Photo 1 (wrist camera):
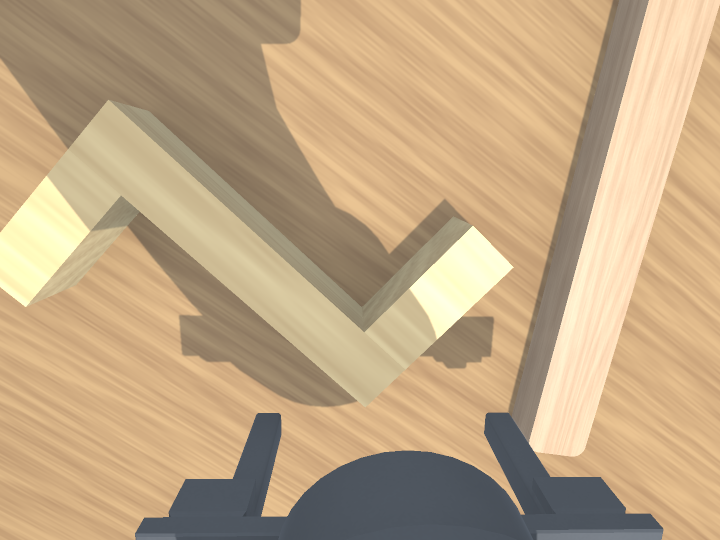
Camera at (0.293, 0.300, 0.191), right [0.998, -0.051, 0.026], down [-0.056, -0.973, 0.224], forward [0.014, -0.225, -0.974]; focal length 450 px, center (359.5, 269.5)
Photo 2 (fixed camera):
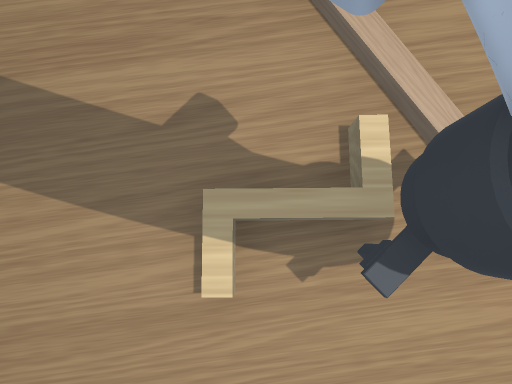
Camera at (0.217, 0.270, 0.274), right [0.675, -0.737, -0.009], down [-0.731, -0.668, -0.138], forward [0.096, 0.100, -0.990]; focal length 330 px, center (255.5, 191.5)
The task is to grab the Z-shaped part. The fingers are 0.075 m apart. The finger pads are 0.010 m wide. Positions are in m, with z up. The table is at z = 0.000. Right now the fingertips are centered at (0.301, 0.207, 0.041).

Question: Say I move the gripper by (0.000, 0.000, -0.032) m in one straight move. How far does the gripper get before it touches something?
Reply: All the way

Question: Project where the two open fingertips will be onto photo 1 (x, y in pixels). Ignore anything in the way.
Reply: (292, 382) and (462, 382)

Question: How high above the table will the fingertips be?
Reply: 0.010 m
